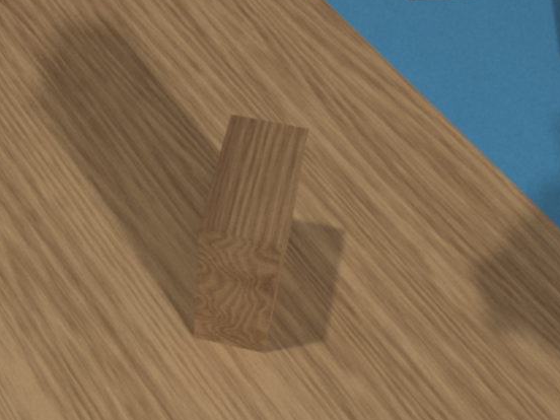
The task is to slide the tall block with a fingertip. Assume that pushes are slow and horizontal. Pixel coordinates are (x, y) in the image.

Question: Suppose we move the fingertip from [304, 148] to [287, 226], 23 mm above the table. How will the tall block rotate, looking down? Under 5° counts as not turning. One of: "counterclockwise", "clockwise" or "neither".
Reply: clockwise
